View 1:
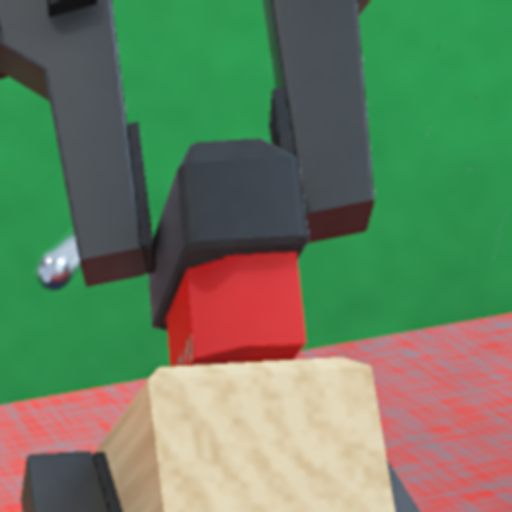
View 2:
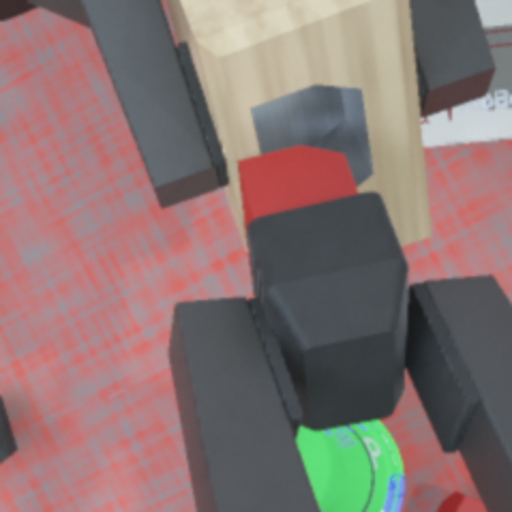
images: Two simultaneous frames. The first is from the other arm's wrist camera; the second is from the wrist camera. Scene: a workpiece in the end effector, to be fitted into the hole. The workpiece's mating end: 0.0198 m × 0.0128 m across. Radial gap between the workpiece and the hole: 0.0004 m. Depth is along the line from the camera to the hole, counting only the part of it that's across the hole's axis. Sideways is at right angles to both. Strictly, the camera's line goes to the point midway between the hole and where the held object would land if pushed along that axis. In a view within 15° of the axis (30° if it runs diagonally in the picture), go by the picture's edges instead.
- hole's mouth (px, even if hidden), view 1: (207, 419)
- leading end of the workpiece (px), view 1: (232, 378)
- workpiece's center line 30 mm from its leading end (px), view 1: (214, 178)
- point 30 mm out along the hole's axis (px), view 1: (180, 209)
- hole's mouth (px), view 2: (315, 151)
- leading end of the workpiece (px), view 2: (293, 205)
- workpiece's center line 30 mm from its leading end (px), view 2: (349, 380)
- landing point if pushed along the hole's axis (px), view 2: (281, 176)
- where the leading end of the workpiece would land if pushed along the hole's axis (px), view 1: (238, 422)
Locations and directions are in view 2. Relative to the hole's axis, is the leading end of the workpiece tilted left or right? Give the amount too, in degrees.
right, 3°
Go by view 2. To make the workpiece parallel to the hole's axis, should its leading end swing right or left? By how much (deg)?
left, 3°
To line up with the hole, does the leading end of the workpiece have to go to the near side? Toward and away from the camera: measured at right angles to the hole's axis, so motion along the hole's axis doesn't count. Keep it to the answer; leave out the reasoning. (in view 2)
yes
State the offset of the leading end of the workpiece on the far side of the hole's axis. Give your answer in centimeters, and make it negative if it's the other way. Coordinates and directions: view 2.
0.14
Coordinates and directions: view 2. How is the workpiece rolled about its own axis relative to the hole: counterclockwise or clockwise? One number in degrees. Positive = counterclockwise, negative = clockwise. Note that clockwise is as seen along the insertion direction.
-5
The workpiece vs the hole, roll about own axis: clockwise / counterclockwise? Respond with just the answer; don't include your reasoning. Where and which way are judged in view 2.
clockwise
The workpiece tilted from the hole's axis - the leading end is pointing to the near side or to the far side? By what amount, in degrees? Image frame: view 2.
near side, 1°
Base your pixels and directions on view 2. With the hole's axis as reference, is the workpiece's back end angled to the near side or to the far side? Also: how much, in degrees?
far side, 1°
